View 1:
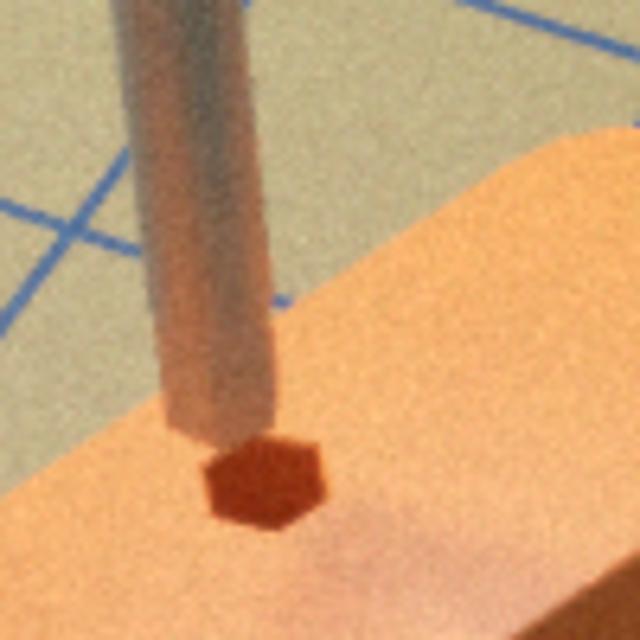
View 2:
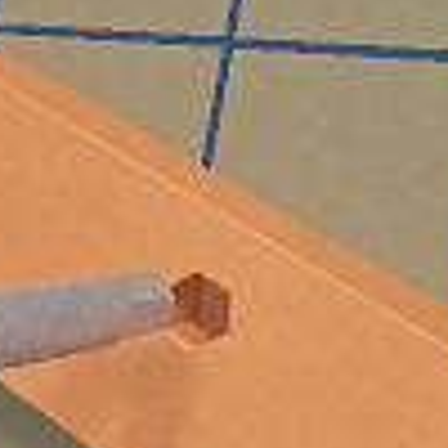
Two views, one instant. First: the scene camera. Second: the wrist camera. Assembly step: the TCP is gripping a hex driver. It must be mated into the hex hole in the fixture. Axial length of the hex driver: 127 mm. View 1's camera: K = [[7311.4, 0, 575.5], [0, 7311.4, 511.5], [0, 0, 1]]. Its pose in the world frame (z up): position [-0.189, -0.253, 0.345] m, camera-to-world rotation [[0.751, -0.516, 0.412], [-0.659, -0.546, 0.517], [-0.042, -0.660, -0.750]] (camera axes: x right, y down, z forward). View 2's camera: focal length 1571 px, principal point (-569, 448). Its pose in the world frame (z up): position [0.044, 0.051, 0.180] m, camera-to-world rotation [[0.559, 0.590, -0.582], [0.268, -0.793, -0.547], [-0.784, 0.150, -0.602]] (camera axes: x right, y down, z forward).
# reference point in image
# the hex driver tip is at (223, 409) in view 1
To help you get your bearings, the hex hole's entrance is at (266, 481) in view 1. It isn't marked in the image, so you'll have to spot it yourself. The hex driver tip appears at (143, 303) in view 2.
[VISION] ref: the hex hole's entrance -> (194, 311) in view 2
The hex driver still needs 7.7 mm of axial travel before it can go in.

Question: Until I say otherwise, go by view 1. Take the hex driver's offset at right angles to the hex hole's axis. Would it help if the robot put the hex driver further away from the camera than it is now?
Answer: Yes
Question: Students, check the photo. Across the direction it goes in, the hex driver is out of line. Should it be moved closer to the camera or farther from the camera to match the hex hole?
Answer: Farther
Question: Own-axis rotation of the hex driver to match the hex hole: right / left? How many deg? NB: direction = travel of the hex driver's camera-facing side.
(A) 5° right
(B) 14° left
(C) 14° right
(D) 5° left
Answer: C
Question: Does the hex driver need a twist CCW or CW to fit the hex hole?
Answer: It needs a 14° twist CCW.
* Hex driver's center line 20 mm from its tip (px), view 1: (197, 179)
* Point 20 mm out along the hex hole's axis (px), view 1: (241, 257)
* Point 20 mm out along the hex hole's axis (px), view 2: (96, 331)
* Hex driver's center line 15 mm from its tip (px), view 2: (66, 317)
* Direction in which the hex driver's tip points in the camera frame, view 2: [0.78, -0.15, 0.60]
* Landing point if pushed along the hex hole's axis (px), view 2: (180, 296)
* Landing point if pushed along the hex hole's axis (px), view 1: (233, 494)
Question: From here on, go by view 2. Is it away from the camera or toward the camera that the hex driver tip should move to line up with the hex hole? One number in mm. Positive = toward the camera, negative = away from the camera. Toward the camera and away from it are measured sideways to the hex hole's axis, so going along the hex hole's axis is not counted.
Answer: +1.2
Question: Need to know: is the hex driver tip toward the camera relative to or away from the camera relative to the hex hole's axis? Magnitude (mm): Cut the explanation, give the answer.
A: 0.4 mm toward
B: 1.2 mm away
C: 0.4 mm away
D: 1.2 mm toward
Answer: B
